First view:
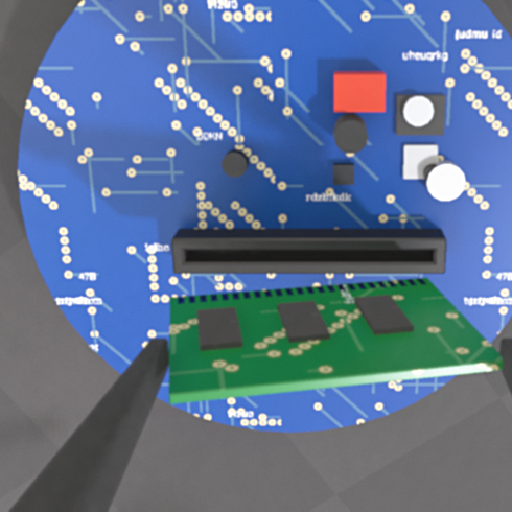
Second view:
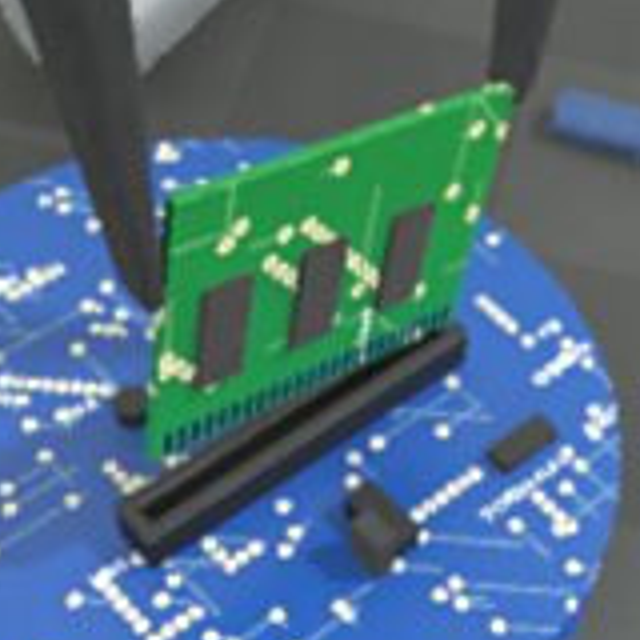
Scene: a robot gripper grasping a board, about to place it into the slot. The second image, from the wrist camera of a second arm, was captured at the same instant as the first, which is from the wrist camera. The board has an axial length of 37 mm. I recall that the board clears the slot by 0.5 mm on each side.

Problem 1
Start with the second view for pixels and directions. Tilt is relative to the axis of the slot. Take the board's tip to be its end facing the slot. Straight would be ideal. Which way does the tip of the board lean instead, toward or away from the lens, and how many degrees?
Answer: Toward the lens, 8.7°
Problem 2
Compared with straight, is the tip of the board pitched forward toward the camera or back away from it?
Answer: The tip is pitched forward toward the camera.
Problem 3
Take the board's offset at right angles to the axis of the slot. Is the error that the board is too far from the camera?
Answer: No
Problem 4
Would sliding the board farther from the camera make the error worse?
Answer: No
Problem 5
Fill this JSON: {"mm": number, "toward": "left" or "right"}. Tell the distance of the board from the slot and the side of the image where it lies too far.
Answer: {"mm": 1.2, "toward": "right"}
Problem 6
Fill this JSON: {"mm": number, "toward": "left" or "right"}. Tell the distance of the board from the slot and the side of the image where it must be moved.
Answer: {"mm": 1.2, "toward": "left"}
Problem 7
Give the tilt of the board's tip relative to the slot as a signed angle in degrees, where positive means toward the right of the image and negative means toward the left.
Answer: -8.2°
